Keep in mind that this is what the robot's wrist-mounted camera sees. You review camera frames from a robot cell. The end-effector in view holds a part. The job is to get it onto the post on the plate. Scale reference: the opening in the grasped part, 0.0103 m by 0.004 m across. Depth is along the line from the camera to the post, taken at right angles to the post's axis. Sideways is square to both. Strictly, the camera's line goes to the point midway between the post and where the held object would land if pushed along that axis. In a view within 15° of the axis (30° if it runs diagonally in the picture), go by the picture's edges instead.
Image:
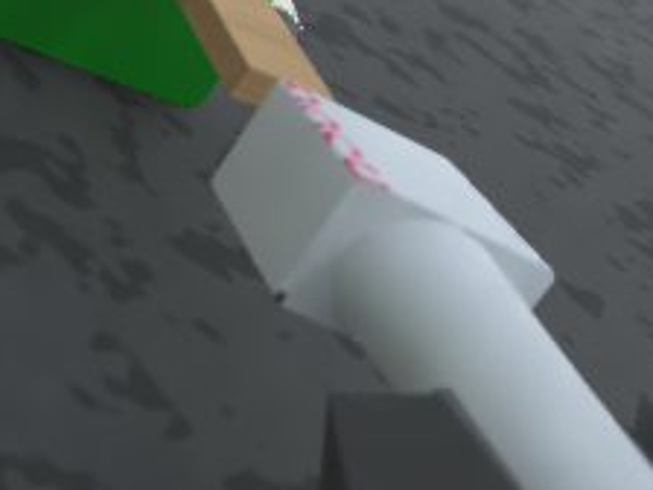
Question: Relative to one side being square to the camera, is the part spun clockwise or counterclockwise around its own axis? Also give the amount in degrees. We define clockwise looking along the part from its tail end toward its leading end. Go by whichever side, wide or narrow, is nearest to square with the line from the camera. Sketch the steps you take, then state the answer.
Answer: Across its leading end, its midline runs from (291, 225) to (366, 117)
Square to the camera, that would run from (271, 209) to (386, 134)
So it's rolled about 25° counterclockwise
Answer: 25° counterclockwise

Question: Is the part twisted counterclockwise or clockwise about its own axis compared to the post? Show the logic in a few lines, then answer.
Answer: Across its leading end, its midline runs from (291, 225) to (366, 117)
Matched to the post, that would run from (294, 227) to (364, 116)
So it's rolled about 3° clockwise
Answer: Clockwise

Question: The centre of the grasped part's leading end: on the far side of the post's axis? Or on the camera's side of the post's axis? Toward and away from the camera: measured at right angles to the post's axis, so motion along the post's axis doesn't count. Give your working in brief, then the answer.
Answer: Leading end at (328, 172), post at (282, 98)
Gap along the axis ≈ 14.4 mm
Pushed straight on, it lands at (276, 86)
Its miss has a component of 13.0 px towards the camera
Scale that way ≈ 8.17 px/mm
Offset = 13.0 / 8.17 = 1.6 mm
Answer: Camera's side

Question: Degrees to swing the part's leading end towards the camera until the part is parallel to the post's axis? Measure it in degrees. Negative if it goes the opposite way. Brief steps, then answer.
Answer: If it were straight, the part would be seen about 42° from end-on
It's seen about 32° from end-on
Its tail end leans 42 - 32 = 10° towards the camera, so its leading end points away from the camera
Answer: 10

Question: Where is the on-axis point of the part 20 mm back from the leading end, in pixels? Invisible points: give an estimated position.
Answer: (414, 287)

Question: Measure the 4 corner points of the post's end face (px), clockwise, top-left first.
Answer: (249, 66), (334, 99), (313, 128), (229, 96)

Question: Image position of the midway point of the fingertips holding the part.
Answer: (534, 456)
